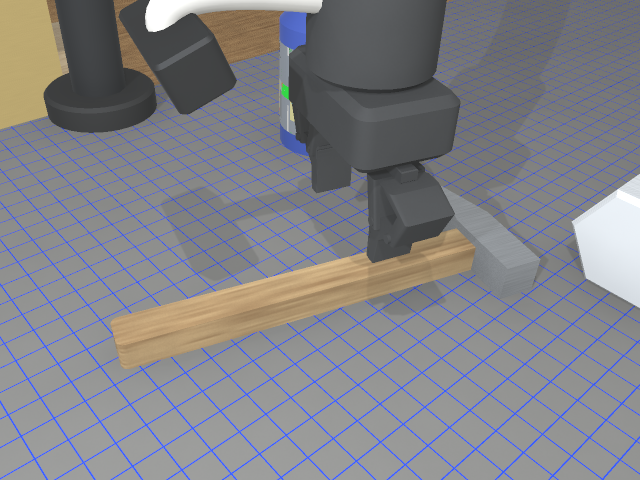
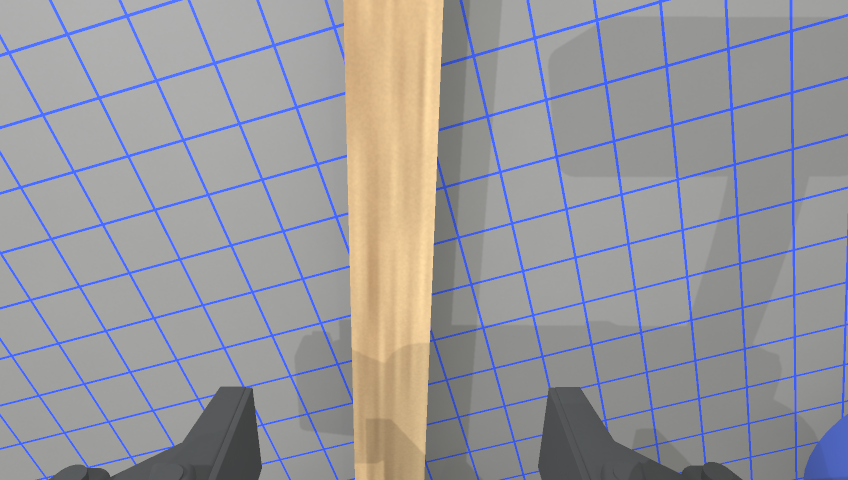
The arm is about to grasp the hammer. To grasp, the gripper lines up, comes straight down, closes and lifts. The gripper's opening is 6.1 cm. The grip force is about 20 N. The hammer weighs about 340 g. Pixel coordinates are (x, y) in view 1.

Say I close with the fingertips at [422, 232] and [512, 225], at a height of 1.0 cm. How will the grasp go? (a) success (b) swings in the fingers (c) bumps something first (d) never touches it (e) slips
a

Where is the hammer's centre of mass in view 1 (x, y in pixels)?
[461, 249]
